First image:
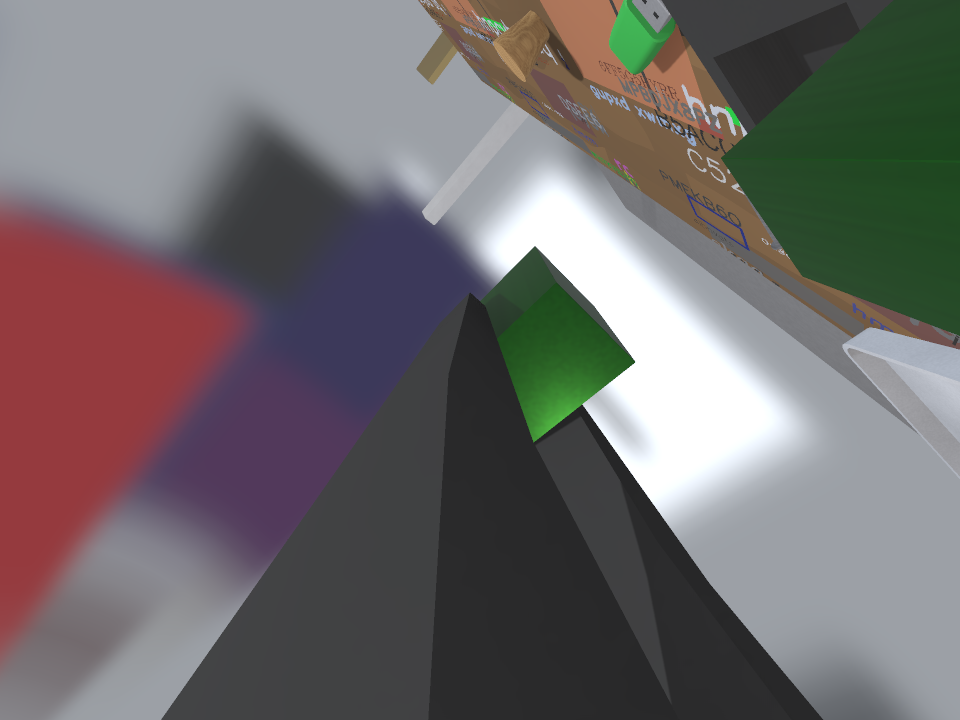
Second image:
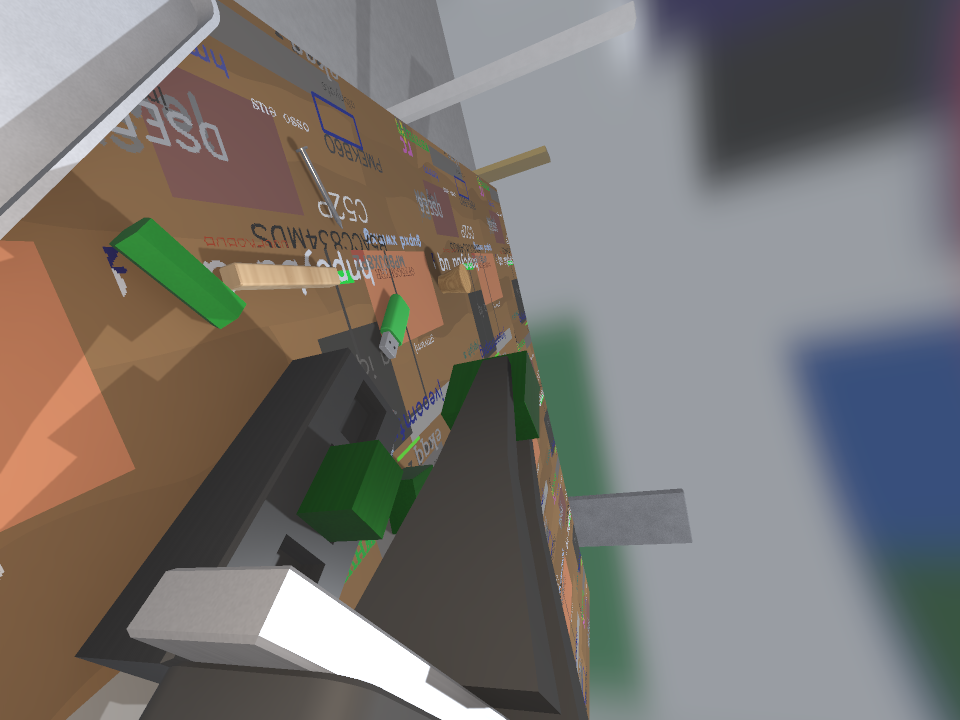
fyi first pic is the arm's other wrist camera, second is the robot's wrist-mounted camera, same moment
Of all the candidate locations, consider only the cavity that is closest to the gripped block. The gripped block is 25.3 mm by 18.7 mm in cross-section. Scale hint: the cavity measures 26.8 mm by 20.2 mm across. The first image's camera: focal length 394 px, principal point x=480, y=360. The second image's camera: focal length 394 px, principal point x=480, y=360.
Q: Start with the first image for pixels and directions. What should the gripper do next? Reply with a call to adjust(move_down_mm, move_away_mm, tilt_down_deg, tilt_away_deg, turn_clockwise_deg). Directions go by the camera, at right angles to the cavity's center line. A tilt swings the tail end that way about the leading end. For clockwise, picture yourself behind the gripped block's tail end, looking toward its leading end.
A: adjust(-0.1, 0.2, 0, 0, 0)
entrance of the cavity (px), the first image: x=799, y=97
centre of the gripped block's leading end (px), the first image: x=579, y=297
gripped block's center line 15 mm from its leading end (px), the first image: x=518, y=351
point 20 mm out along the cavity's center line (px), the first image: x=680, y=205
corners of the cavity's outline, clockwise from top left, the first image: x=713, y=57, x=846, y=1, x=918, y=151, x=773, y=152
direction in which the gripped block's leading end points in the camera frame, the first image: [0.69, -0.64, -0.34]
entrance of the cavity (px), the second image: x=364, y=419
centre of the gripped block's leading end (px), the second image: x=457, y=405
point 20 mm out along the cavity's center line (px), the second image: x=408, y=412
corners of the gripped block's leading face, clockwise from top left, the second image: x=453, y=364, x=470, y=398, x=461, y=448, x=440, y=414
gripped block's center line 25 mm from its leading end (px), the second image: x=521, y=394
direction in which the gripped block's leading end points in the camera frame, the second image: [-0.93, 0.19, 0.31]
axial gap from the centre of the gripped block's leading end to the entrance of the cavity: 41.0 mm
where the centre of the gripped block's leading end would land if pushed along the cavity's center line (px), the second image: x=364, y=420
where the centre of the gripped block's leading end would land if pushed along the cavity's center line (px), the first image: x=800, y=97

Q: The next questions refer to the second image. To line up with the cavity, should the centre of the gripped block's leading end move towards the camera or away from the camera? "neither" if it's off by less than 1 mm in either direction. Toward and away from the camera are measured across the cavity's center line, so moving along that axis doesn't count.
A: neither
